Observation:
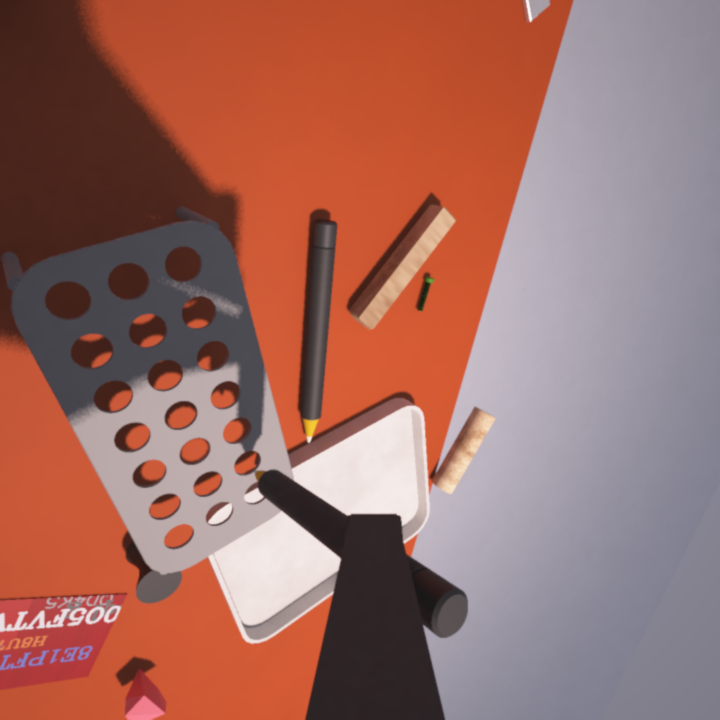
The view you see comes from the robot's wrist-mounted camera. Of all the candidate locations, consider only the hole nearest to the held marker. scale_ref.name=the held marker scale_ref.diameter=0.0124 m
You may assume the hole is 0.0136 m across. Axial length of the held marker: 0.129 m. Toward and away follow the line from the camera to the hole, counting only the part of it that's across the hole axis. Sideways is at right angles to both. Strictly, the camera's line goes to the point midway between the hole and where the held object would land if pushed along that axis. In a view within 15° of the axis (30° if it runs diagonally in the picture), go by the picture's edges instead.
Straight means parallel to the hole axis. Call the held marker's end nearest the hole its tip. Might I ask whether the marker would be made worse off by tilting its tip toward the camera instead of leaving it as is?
No
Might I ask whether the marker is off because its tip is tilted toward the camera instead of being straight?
No
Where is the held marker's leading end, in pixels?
[255, 471]
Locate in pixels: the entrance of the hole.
[247, 463]
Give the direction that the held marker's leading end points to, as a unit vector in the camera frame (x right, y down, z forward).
[-0.55, -0.09, 0.83]
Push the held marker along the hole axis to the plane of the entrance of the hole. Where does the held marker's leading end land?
[247, 462]
